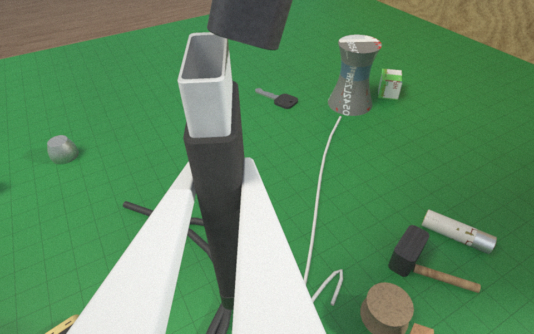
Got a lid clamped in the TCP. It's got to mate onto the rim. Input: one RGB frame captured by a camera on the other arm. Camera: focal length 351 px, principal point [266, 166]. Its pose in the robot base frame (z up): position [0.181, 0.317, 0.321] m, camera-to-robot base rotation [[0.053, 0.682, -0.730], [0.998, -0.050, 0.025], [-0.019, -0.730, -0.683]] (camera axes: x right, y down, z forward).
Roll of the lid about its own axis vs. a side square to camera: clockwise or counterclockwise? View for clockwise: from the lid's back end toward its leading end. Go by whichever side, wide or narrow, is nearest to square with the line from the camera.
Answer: Counterclockwise
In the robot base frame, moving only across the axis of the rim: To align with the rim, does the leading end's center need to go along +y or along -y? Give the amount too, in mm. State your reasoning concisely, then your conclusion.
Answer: Move right ≈ -9.5 mm, along [-0.08, 1.00, 0.00]
Move farther from the camera ≈ -1.3 mm, along [-1.00, -0.08, 0.01]
y: -9.5 × 1.0 + -1.3 × -0.08 = -9.4 mm
=> -y, 9.4 mm
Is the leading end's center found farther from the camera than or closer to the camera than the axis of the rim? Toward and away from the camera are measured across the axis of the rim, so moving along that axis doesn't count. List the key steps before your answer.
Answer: Leading end at [241, 28], rim at [205, 54]
Gap along the axis ≈ 5.1 mm
Pushed straight on, it lands at [243, 49]
Its miss has a component of 2.4 px farther from the camera
Scale that way ≈ 1.82 px/mm
Offset = 2.4 / 1.82 = 1.3 mm
=> Farther
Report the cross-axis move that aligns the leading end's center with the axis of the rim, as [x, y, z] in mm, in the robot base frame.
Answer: [2.1, -9.3, 0.0]
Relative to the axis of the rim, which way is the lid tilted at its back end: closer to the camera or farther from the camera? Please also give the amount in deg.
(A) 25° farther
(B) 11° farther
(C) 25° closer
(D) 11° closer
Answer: B
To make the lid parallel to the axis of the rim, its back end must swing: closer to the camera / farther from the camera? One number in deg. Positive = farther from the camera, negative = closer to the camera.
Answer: -11
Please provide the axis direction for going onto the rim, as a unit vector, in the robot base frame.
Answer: [-0.01, 0.00, -1.00]
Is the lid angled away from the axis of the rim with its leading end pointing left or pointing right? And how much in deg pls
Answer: Left, 19°
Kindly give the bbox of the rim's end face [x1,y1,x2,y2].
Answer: [176, 31, 227, 83]
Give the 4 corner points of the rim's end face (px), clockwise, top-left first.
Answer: [189, 33], [227, 31], [224, 81], [176, 83]
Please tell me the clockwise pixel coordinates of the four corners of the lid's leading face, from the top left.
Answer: [213, 9], [267, 25], [280, 54], [205, 33]
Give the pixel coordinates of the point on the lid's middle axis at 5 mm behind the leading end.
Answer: [247, 6]
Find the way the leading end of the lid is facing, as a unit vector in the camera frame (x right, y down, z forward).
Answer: [-0.28, 0.83, 0.48]
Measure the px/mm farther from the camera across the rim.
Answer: 1.9
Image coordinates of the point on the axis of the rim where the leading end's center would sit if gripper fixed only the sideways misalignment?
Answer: [201, 34]
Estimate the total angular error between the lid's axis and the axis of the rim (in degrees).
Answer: 22°
